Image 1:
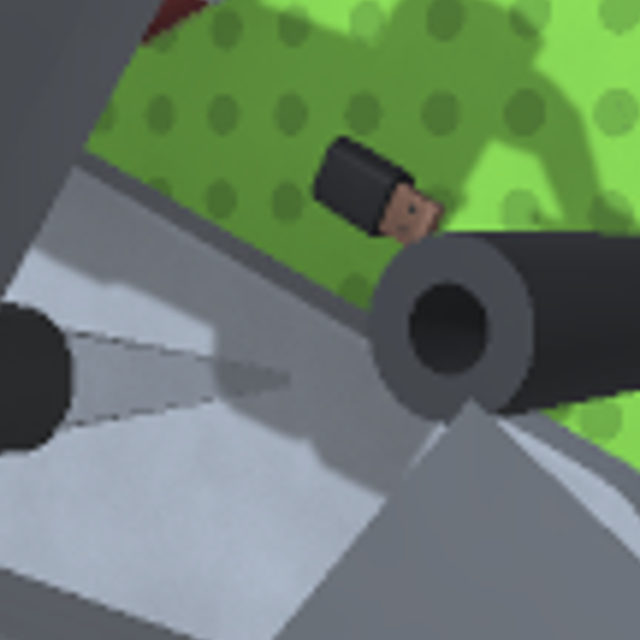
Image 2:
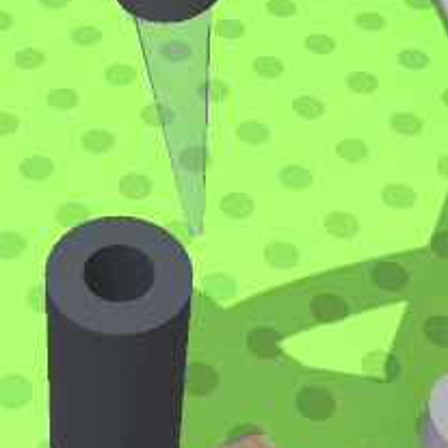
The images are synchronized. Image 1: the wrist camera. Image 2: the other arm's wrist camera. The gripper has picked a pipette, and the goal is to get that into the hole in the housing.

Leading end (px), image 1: (282,379)
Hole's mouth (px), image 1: (447,329)
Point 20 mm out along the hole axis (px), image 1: (314,341)
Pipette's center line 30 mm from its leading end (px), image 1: (52,378)
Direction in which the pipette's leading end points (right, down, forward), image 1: [0.54, 0.04, 0.84]
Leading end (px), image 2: (196,231)
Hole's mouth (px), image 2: (118,272)
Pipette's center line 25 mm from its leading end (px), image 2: (177,57)
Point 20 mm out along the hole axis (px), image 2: (121,155)
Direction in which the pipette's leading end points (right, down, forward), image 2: [0.12, 0.77, 0.63]
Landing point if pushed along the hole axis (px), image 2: (190,306)
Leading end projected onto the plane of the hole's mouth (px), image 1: (369,368)
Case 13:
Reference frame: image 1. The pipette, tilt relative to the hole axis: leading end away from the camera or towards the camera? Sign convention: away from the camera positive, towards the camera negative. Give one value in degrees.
6
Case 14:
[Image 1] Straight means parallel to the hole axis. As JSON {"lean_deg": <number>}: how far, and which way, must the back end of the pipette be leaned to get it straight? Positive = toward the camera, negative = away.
{"lean_deg": -6}
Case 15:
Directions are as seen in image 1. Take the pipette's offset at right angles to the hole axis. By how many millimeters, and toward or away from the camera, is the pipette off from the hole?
9 mm away from the camera.
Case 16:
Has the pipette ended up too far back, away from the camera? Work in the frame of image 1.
Yes
